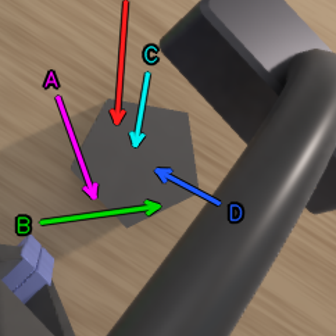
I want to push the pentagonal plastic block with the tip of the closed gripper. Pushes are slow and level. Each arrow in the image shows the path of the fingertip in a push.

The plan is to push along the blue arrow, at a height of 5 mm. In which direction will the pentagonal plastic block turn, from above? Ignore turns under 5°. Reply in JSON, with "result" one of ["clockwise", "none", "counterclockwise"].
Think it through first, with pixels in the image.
The push goes from (218, 203) to (157, 170).
In the image, it goes mostly left.
The center of mass is at (135, 158).
The push's line passes through the center of mass.
Pushing left, through the center of mass, slides it with almost no turn.
Answer: {"result": "none"}
